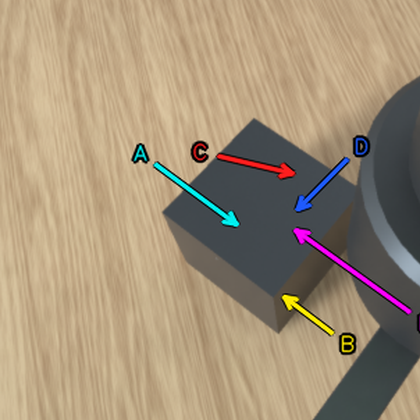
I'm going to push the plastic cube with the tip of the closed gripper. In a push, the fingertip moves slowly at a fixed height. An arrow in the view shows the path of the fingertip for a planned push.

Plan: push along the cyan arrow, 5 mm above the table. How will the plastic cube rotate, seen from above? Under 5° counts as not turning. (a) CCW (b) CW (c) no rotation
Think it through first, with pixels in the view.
The push goes from [156, 164] to [236, 224].
In the view, it goes mostly right.
The center of mass is at [266, 229]. Projected to the push's height, it's at [268, 247].
The push's line passes through the center of mass.
Pushing right, through the center of mass, slides it with almost no turn.
Answer: c
